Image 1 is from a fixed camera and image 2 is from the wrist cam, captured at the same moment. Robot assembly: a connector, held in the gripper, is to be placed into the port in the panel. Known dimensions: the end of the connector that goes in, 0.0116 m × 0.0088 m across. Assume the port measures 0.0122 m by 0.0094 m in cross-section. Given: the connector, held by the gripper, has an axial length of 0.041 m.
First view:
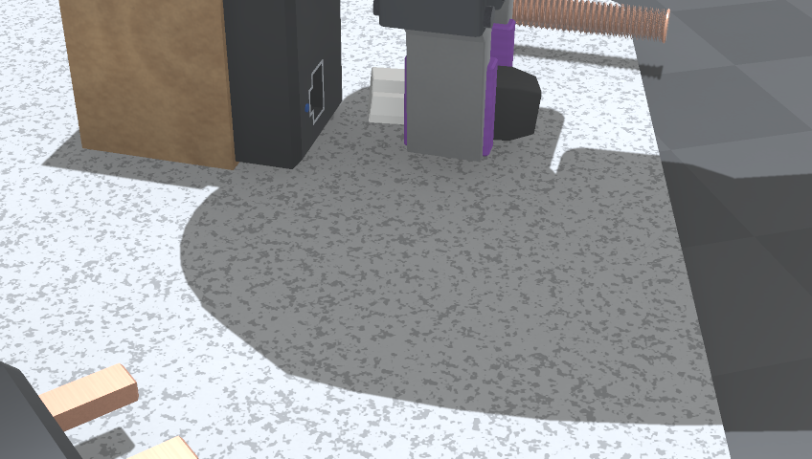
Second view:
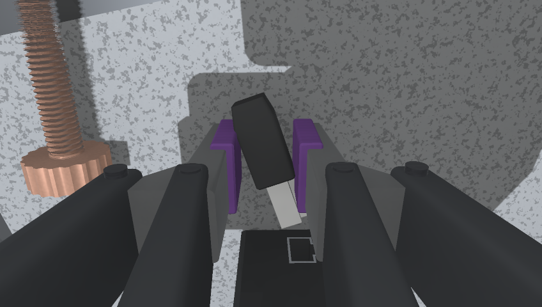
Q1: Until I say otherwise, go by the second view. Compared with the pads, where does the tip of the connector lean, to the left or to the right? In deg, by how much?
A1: 19° right
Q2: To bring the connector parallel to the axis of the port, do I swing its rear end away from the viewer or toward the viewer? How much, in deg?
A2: 4° toward
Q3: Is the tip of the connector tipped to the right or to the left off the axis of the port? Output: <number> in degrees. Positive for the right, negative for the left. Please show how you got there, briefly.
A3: Tip at (291,217)
30 mm back along its center line: (260,132)
If it were straight, that would be at (292,129)
The difference has a component of 33.1 px to the left
At about 3.34 px/mm, that's 33.1 / 3.34 = 9.9 mm
Its rear end leans asin(9.9 / 30) = 19° that way, so its tip points to the right
Final answer: 19
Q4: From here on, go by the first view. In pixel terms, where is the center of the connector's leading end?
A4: (370,94)
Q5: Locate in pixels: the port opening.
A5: (317,92)
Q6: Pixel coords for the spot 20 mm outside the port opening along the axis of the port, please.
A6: (398,102)
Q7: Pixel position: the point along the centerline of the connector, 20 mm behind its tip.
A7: (451,99)
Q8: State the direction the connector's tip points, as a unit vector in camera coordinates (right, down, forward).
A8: [-0.99, -0.05, -0.12]
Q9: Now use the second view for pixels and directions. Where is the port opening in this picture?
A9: (300,249)
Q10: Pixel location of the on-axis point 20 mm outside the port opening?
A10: (302,197)
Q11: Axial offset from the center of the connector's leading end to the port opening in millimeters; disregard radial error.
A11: 12.1 mm
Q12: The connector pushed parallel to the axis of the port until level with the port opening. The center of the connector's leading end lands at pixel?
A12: (290,248)
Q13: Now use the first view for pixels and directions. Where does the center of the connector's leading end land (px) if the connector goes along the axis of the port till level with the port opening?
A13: (322,88)
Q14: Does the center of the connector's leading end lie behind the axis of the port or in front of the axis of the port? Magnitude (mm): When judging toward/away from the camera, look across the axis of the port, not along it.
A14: 3.4 mm behind
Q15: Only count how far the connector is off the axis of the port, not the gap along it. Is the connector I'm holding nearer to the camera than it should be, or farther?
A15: It's farther than it should be.
